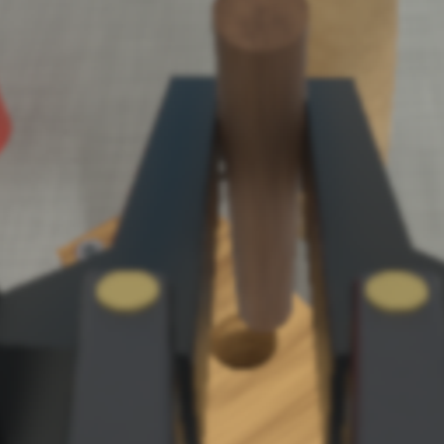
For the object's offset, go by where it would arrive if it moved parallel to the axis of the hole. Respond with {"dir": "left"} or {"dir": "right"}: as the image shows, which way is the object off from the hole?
{"dir": "right"}
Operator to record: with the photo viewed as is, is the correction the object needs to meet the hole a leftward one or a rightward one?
Leftward
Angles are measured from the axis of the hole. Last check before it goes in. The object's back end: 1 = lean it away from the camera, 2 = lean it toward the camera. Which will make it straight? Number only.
1
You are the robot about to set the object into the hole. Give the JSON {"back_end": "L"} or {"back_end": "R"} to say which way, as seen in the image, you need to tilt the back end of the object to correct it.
{"back_end": "L"}
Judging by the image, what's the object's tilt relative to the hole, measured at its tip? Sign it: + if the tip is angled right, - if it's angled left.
-2°
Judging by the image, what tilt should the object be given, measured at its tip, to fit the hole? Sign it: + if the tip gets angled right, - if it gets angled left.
2°
